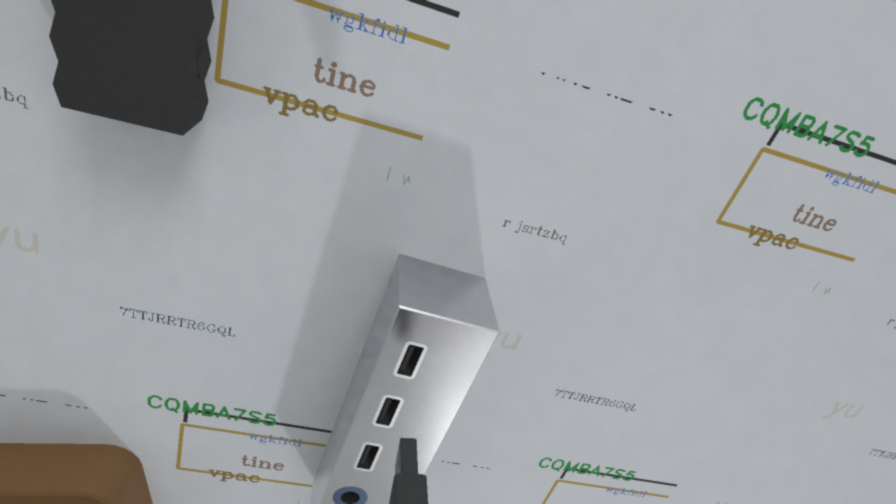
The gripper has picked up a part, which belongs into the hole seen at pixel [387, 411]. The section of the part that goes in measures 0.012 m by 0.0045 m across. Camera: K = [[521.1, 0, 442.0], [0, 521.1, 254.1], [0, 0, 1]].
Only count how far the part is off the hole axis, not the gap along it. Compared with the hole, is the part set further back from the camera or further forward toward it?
Further forward

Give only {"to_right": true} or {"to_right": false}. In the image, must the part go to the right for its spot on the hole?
{"to_right": false}

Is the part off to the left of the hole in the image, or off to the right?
It's off to the right.

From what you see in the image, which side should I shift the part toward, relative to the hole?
The left

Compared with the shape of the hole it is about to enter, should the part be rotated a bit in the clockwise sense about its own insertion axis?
Yes

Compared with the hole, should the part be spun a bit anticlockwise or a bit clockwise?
clockwise

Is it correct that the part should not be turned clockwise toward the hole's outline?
No
